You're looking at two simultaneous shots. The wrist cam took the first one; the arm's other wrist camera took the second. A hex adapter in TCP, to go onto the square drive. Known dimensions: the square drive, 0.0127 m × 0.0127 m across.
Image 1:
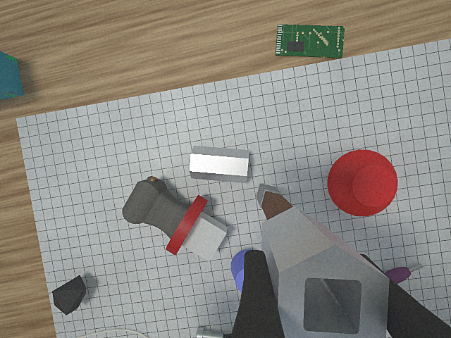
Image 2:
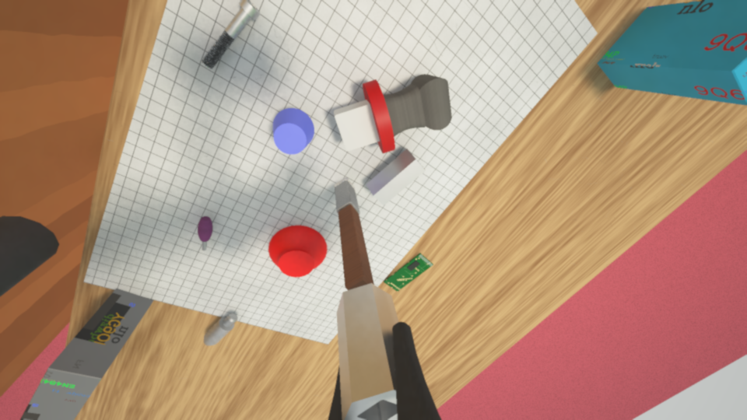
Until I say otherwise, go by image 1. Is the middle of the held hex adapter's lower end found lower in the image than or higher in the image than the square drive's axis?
lower

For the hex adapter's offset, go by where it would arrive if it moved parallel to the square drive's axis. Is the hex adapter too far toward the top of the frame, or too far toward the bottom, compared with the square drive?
Too far toward the bottom

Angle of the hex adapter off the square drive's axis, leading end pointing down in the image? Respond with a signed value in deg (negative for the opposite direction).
0.0

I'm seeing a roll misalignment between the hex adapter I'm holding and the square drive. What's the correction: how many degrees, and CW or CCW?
12.4° CW

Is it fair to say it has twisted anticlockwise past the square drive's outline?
Yes

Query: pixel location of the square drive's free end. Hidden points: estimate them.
(292, 230)

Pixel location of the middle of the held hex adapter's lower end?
(292, 241)

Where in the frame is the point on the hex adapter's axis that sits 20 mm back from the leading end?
(303, 259)

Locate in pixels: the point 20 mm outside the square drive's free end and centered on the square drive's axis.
(301, 244)

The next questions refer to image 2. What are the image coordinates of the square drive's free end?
(360, 289)

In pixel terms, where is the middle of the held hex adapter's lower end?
(364, 303)

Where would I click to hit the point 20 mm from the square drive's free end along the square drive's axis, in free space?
(365, 319)

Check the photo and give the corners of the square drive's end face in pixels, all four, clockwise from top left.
(347, 288), (363, 279), (373, 289), (357, 298)

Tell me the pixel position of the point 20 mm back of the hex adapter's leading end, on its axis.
(369, 338)

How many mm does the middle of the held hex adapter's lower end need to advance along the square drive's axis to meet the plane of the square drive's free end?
11.9 mm

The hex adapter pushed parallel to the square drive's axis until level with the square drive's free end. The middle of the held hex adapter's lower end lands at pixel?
(361, 286)

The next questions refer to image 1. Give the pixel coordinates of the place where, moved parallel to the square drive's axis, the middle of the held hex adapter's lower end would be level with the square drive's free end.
(287, 233)
